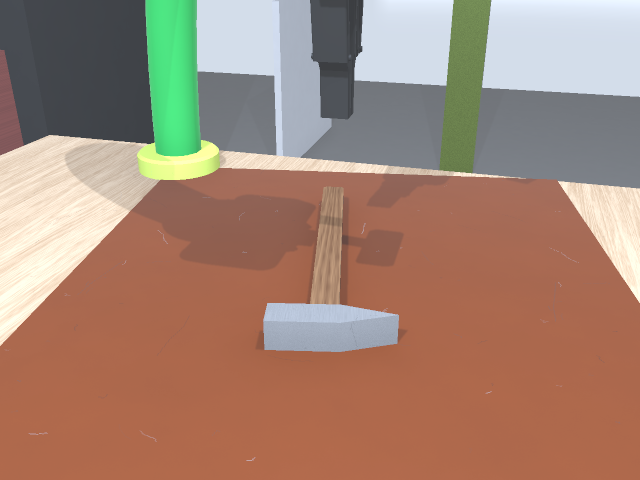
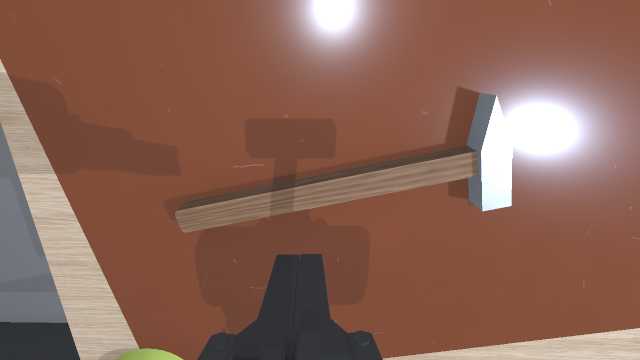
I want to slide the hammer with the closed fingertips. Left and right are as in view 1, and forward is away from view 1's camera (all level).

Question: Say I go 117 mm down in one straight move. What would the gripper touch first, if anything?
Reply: The hammer
